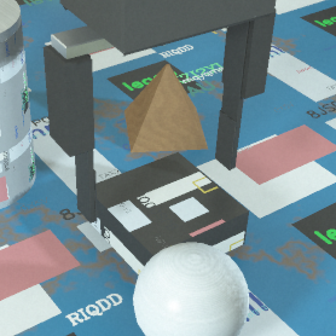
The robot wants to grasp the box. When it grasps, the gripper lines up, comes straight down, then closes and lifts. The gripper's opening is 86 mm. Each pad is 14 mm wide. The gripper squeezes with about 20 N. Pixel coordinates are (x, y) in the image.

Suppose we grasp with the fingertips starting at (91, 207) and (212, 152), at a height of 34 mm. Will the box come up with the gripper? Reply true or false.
false
